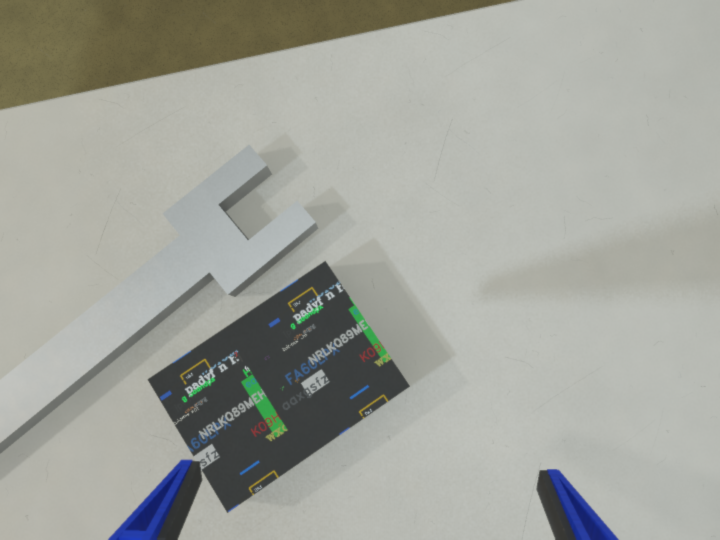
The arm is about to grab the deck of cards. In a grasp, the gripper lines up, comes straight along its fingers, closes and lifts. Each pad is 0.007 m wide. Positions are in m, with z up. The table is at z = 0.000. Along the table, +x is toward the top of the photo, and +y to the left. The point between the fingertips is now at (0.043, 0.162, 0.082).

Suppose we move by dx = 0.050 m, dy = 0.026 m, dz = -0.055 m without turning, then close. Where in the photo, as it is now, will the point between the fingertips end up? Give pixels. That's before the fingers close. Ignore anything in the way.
(305, 311)

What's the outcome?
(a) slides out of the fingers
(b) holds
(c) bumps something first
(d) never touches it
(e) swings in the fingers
d
